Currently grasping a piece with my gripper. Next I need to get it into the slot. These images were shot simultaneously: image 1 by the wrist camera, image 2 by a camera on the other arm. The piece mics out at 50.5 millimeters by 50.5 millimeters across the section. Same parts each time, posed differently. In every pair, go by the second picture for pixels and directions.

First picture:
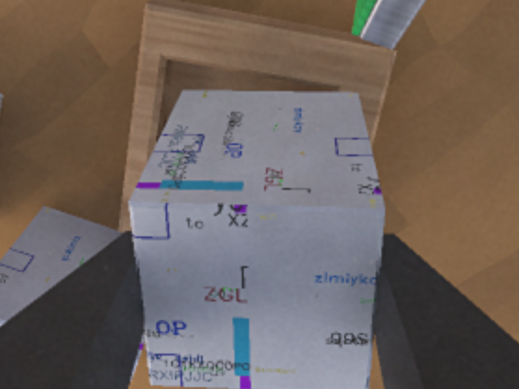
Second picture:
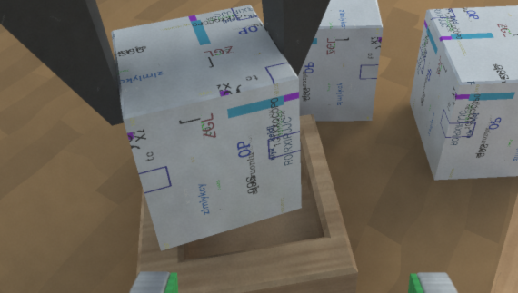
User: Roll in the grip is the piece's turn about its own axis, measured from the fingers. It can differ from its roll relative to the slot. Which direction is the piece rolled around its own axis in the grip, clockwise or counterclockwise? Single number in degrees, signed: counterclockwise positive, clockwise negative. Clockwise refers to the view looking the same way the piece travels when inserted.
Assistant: 0
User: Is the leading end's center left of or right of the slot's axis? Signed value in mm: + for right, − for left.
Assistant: -11.2
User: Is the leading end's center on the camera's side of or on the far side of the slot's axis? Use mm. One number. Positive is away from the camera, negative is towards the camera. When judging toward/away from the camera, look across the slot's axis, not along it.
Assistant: -1.9
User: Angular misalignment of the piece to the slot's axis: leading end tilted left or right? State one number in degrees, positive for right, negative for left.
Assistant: -1
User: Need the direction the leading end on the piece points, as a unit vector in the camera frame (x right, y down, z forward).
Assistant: [0.03, 0.82, 0.58]

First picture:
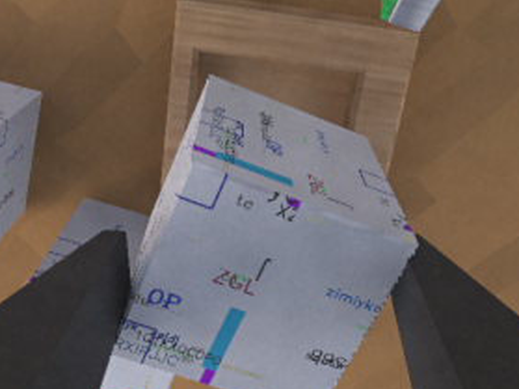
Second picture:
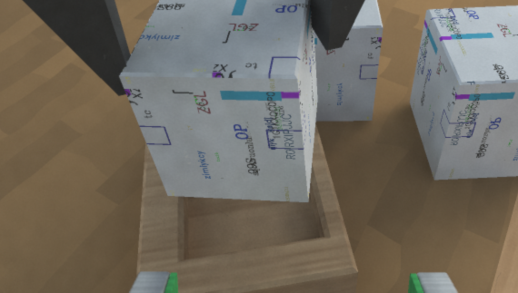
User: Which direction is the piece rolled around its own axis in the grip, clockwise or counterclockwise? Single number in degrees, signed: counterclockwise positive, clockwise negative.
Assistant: -24
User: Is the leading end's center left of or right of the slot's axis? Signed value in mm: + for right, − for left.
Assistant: +2.6
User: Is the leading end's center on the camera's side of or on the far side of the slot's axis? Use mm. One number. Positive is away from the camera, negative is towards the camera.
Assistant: +4.6
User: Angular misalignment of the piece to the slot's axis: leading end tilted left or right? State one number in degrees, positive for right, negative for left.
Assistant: +3
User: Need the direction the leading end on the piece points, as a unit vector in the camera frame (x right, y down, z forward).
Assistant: [0.08, 0.74, 0.66]
